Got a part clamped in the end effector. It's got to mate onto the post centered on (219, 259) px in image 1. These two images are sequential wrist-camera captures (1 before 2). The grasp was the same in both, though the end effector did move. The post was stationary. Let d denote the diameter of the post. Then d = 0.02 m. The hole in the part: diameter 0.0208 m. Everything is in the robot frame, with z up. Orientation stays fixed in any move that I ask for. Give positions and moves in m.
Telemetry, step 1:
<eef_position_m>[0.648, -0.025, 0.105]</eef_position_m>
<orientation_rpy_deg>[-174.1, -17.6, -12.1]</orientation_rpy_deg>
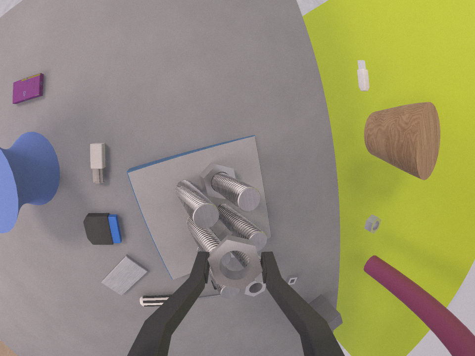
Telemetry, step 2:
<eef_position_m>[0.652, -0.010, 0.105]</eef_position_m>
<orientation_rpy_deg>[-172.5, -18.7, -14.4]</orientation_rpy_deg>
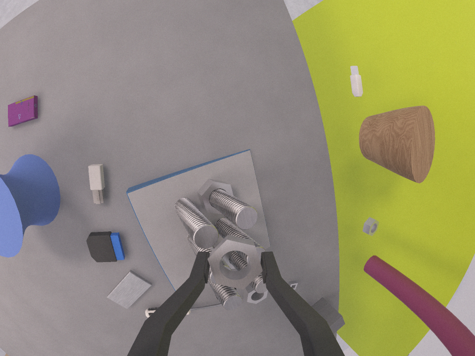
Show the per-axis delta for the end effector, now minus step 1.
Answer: [0.004, 0.015, 0.000]
